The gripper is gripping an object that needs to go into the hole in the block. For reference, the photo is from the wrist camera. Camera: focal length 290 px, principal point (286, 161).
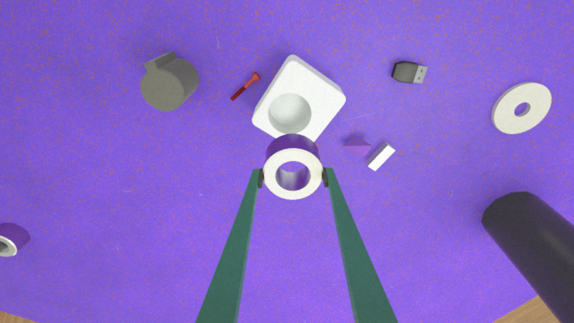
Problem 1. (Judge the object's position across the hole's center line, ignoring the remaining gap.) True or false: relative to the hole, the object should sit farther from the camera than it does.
False
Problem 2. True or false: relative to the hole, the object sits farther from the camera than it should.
True
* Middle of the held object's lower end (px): (292, 158)
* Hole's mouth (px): (289, 114)
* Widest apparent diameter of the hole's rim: 44 px
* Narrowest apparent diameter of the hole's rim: 41 px
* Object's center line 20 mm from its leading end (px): (292, 175)
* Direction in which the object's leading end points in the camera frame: [0.00, -0.50, 0.87]
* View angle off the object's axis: 29 degrees
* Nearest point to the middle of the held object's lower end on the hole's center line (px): (289, 155)
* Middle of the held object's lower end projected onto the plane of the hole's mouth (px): (291, 117)
